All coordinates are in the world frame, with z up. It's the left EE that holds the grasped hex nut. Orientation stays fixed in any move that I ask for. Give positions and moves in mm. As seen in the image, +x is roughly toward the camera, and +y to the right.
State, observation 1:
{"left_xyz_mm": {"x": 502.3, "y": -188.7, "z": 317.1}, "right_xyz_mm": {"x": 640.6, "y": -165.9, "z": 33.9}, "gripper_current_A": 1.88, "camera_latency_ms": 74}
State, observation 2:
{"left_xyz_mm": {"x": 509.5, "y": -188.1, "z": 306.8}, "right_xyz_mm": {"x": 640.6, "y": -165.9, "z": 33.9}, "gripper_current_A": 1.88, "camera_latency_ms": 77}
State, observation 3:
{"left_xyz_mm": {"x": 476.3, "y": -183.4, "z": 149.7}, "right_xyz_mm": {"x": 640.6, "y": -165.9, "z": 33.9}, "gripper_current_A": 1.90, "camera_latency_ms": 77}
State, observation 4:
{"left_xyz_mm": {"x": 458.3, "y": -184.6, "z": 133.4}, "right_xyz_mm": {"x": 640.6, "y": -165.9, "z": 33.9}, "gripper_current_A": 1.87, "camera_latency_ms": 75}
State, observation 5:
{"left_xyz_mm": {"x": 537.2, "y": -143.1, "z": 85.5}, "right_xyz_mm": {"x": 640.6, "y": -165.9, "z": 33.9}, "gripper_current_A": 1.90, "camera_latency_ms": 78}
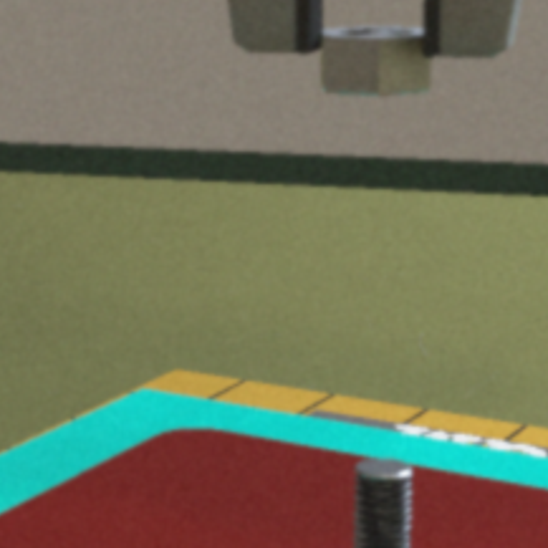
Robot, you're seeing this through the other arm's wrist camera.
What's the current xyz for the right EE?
{"x": 640.6, "y": -165.9, "z": 33.9}

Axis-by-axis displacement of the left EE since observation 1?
{"x": 34.9, "y": 45.6, "z": -231.6}

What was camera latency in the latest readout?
78 ms
